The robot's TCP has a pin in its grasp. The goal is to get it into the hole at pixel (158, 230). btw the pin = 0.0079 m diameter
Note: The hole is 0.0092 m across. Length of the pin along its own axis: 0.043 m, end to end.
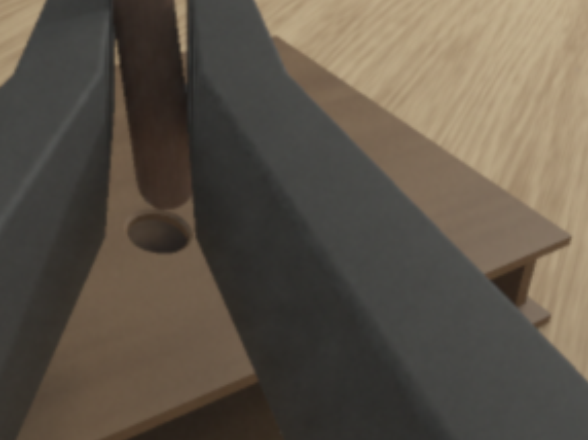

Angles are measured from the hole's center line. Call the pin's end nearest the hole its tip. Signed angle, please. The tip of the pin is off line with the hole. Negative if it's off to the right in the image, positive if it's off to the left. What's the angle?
-14°
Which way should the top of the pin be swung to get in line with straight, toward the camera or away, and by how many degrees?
Away from the camera, 2°
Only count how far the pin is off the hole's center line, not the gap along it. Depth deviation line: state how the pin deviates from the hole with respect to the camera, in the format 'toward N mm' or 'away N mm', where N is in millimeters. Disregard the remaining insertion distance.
toward 13.5 mm
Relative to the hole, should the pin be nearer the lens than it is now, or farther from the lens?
Farther
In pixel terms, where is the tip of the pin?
(170, 203)
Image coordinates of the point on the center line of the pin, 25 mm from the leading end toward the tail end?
(146, 27)
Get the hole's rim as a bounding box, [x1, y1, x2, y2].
[127, 210, 189, 251]
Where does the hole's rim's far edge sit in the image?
(161, 211)
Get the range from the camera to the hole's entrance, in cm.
14.9 cm
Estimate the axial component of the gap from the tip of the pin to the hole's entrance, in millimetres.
14.1 mm
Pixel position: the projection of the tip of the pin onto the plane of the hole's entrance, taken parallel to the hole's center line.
(156, 295)
